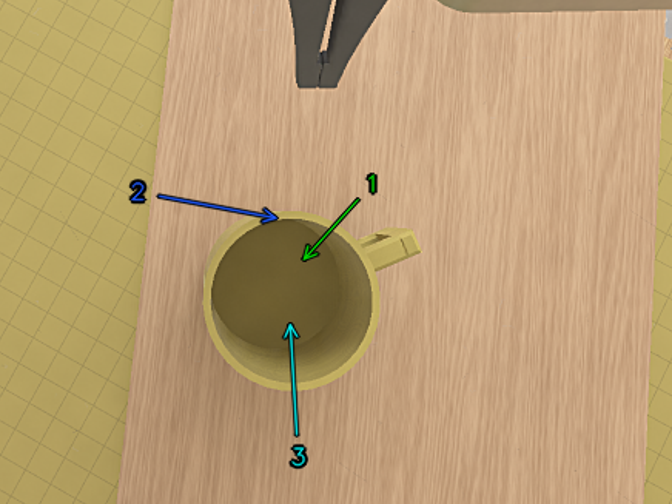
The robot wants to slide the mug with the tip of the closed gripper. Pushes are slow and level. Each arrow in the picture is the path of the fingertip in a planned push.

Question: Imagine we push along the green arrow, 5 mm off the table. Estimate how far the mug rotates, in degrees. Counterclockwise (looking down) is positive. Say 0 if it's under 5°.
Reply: 0
